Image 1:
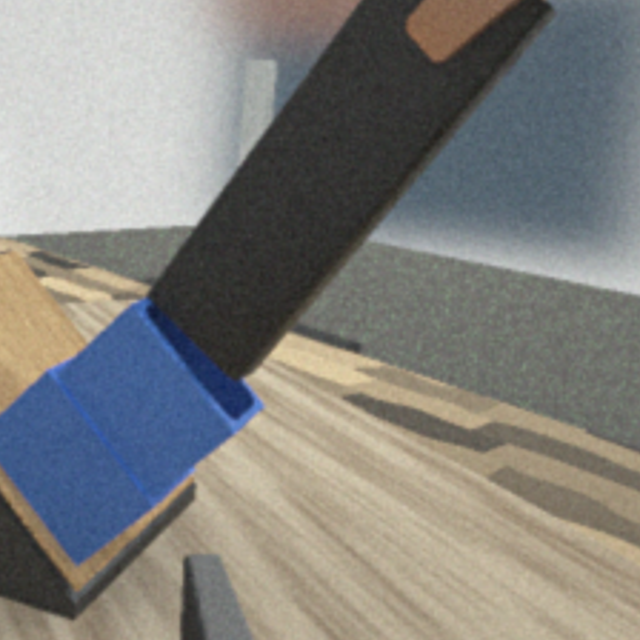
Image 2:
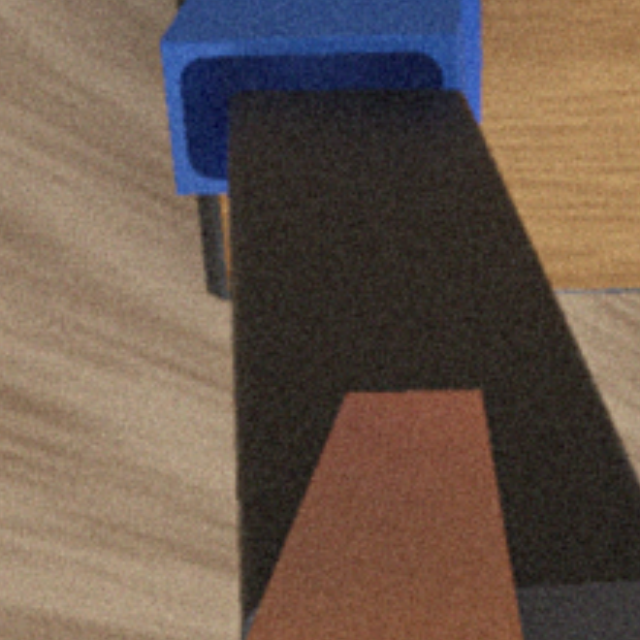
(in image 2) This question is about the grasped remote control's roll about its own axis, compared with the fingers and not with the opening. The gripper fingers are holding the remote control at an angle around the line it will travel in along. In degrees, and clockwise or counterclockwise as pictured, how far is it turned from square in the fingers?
5 degrees, clockwise
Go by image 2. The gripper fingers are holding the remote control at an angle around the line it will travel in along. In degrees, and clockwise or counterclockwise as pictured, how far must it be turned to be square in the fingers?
5 degrees, counterclockwise
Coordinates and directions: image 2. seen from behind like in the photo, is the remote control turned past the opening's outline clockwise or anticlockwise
clockwise
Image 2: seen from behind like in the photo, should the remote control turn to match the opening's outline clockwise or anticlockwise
anticlockwise
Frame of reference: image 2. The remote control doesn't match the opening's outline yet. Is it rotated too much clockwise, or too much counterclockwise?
It's rotated too much clockwise.
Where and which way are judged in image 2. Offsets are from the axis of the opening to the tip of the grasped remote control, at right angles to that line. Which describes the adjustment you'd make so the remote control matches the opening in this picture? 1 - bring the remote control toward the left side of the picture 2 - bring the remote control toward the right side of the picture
1
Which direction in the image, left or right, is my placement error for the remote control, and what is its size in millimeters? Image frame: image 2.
Right, 5.2 mm
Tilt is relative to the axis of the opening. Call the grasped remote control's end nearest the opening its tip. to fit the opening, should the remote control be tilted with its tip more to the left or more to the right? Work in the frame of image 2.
right
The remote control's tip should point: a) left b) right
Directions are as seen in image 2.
b
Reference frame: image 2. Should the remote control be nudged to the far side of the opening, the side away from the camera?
No
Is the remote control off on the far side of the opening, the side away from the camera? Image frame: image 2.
Yes
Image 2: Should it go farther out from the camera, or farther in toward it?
Farther in toward the camera, 0.8 mm.
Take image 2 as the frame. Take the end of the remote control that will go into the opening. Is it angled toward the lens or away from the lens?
Away from the lens
